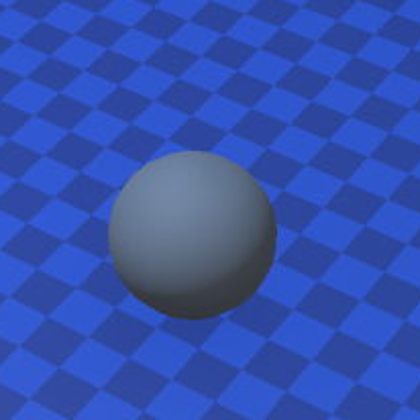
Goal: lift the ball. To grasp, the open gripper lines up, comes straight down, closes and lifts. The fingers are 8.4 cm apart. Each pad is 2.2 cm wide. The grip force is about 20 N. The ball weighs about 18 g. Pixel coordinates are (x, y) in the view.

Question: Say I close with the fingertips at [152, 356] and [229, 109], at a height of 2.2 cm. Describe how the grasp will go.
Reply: It's held firmly, and lifts cleanly.
